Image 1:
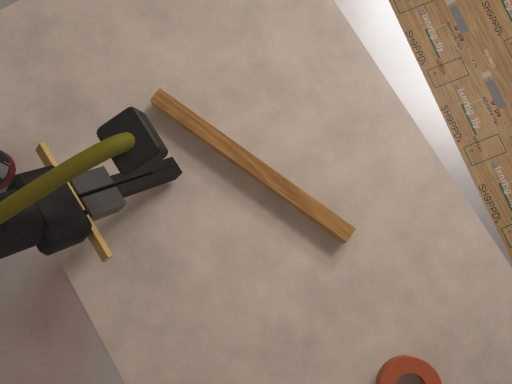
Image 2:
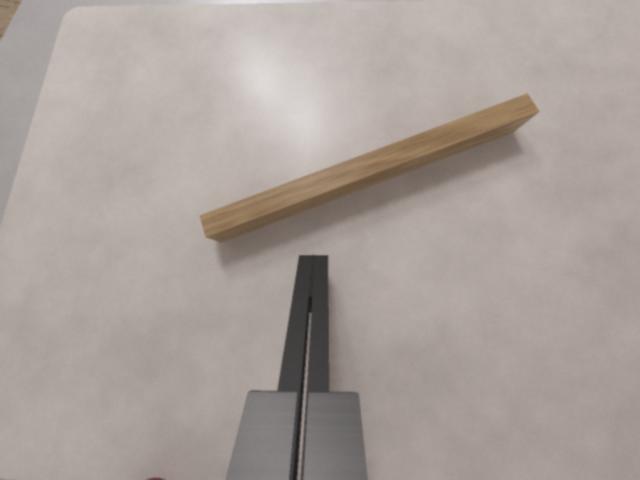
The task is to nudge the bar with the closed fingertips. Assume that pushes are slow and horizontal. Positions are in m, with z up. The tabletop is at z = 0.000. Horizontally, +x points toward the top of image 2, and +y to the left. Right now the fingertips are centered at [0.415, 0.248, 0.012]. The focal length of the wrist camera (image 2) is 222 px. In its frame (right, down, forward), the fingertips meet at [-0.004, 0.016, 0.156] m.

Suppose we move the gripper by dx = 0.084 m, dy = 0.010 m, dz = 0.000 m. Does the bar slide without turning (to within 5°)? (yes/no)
no

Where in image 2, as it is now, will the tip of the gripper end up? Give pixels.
[302, 152]

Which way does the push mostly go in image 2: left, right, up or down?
up

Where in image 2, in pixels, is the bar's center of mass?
[369, 170]

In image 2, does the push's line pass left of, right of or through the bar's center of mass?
Left of it
